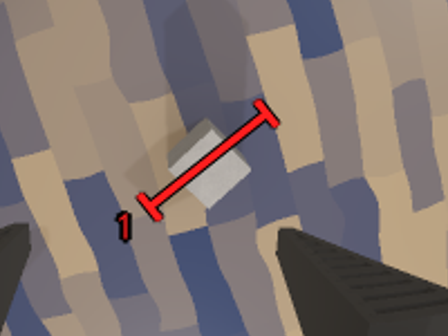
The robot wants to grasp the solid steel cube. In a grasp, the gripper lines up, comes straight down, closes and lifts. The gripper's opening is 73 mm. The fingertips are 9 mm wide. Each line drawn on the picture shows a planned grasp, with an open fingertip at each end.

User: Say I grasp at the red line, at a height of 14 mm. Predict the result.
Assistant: It's held firmly, and lifts cleanly.
